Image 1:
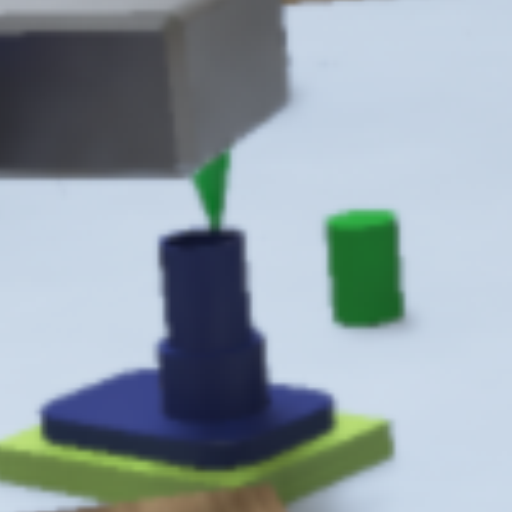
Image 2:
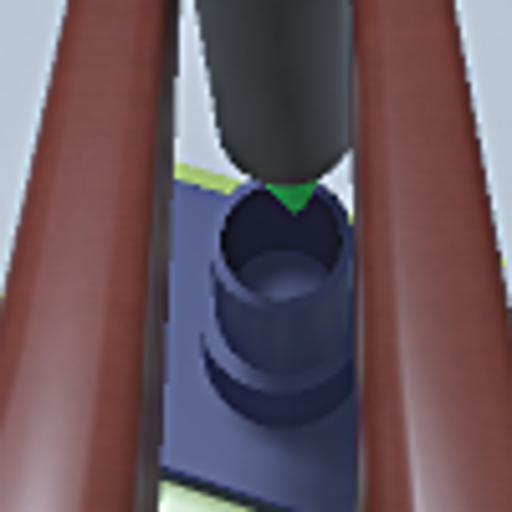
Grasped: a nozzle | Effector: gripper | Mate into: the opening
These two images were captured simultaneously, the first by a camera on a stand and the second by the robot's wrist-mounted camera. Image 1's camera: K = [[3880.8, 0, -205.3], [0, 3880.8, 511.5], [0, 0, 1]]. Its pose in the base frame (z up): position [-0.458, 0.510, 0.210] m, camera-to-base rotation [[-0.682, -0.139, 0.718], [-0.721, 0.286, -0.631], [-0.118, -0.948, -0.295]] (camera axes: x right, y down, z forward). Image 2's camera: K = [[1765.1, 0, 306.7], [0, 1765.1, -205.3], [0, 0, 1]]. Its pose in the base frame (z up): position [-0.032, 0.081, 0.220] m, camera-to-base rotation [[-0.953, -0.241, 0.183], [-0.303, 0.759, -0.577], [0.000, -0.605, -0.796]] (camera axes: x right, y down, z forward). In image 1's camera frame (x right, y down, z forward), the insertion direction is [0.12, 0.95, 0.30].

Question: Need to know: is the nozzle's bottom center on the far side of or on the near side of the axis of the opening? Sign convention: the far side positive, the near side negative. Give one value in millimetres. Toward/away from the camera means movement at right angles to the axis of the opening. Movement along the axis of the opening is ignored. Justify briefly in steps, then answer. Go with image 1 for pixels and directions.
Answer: Image 1: bottom at [216, 226], opening at [200, 237]
Image 2: bottom at [295, 201], opening at [281, 239]
Let g be the gap along the axis, d the offset away from image 1's camera, and s the offset to the right in image 1
s ≈ 2.9 mm
In image 1 it looks 1.8 mm out along the axis: 0.97 g + 0.24 d = 1.8
In image 2 it looks 3.9 mm out along the axis: 0.39 g + 0.85 d + 0.35 s = 3.9
Solving: g = 1.1 mm, d = 2.9 mm
Answer: 2.9
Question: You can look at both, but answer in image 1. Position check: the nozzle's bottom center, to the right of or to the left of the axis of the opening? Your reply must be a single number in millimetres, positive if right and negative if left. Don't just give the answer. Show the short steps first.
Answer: Bottom at [216, 226], opening at [200, 237]
Gap along the axis ≈ 1.2 mm
Pushed straight in, it lands at [217, 232]
Its miss has a component of 16.4 px right
Scale that way ≈ 5.67 px/mm
Offset = 16.4 / 5.67 = 2.9 mm
Answer: 2.9
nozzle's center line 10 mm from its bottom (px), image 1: [209, 171]
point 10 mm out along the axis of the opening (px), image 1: [196, 183]
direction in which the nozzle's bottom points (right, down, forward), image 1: [0.16, 0.95, 0.28]
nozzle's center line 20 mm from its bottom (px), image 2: [286, 116]
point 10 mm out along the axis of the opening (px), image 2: [280, 199]
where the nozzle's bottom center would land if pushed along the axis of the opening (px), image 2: [295, 206]
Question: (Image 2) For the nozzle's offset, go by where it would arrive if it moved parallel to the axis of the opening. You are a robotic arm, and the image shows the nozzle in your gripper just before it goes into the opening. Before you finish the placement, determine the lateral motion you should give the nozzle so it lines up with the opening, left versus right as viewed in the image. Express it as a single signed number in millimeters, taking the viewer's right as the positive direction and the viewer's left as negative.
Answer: -1.6 mm
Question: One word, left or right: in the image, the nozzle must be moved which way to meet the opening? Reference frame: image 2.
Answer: left
